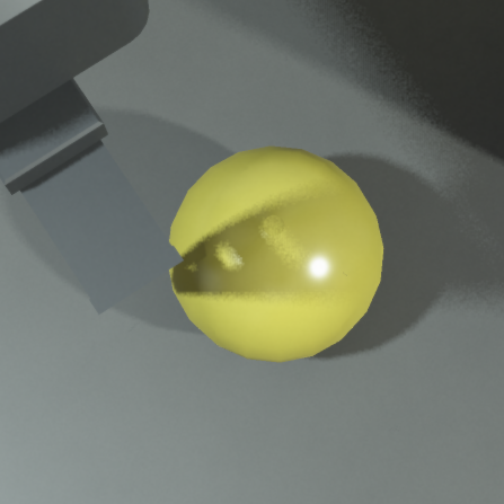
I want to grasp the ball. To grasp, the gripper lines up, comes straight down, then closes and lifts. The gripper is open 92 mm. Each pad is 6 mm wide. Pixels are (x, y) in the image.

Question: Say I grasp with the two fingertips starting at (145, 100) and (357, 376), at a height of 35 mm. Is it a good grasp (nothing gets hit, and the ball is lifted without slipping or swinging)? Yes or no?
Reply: Yes
